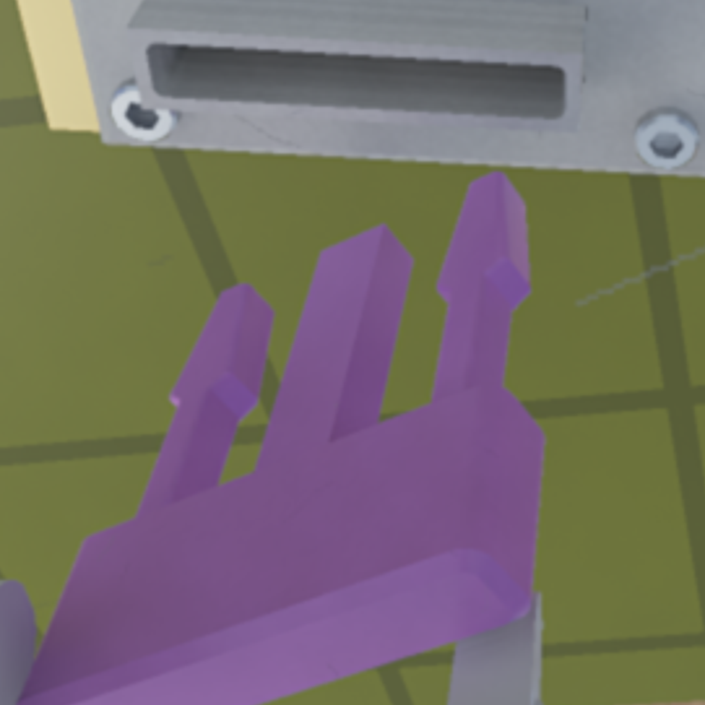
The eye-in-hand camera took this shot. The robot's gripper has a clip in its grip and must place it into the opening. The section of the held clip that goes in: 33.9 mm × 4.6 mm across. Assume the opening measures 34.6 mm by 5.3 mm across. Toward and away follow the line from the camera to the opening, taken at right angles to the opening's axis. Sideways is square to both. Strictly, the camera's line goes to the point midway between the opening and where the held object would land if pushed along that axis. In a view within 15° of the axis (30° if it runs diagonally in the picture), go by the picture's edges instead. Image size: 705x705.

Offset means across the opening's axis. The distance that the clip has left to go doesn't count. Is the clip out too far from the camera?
Yes
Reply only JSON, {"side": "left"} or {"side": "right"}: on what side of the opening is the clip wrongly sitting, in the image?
{"side": "right"}
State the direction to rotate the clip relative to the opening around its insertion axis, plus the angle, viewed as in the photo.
clockwise, 31°
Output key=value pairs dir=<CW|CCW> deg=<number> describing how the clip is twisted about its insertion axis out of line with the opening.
dir=CCW deg=31
